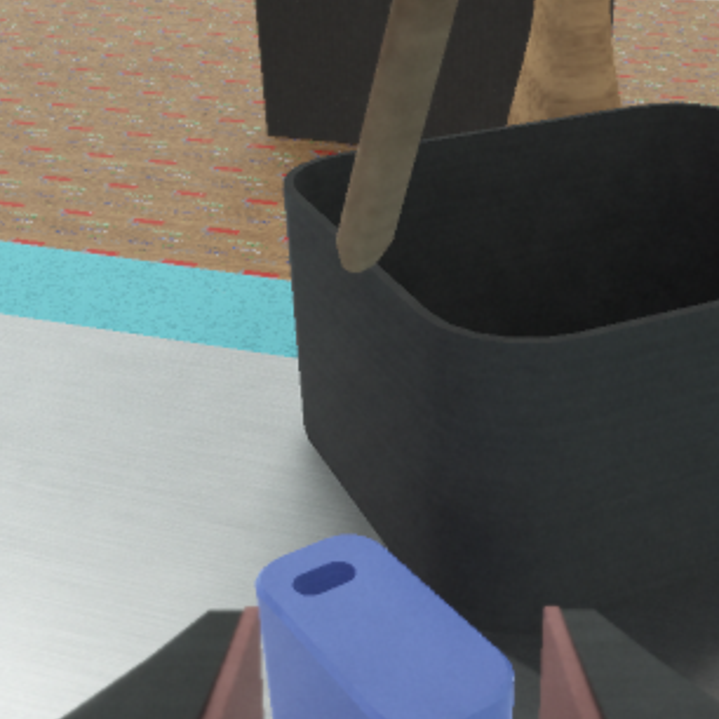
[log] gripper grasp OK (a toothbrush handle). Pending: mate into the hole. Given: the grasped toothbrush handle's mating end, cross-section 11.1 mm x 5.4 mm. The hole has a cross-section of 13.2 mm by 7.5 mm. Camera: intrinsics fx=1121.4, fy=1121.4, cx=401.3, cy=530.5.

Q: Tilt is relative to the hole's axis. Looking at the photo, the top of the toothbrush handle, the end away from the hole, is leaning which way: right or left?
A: right
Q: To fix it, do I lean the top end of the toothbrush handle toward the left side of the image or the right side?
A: Left side
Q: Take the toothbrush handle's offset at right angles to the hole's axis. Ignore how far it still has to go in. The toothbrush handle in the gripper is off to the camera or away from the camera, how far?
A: To the camera, 13.6 mm.
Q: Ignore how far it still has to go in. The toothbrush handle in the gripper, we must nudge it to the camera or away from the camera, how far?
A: Away from the camera, 13.6 mm.
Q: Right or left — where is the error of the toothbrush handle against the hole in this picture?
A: Right
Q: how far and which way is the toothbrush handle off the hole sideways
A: 9.3 mm right
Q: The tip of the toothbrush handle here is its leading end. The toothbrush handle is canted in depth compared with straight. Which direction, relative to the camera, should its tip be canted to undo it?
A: Toward the camera
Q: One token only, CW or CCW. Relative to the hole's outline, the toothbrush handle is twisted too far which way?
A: CCW
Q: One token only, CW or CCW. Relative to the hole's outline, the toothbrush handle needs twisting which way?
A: CW
